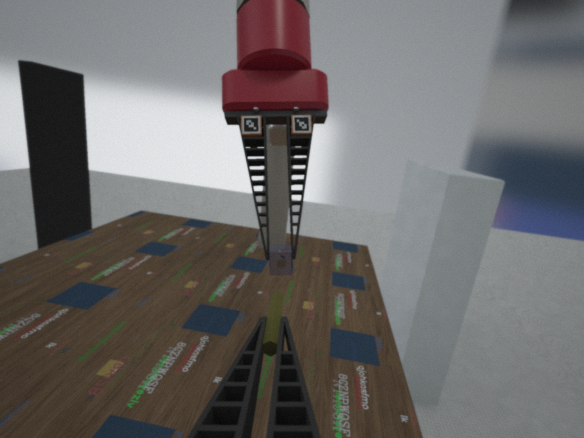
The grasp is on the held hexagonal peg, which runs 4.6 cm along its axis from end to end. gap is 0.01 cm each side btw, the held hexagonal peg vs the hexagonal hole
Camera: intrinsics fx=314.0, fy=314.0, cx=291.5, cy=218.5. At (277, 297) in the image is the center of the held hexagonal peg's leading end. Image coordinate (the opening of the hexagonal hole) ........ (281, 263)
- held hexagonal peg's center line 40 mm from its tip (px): (271, 339)
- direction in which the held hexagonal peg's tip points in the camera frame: [0.02, -0.24, 0.97]
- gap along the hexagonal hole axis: 66.5 mm
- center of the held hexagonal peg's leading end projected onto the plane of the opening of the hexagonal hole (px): (276, 261)
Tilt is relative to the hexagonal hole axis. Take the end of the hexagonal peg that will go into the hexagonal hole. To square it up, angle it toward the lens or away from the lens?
Away from the lens
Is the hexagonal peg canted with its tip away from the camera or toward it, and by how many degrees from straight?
Tip toward the camera, 3°
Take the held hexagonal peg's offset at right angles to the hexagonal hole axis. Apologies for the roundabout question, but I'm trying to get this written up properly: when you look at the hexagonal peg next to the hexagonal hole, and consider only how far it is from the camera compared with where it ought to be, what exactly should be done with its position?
Move it farther from the camera
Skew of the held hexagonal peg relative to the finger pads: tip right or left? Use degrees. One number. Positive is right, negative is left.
0
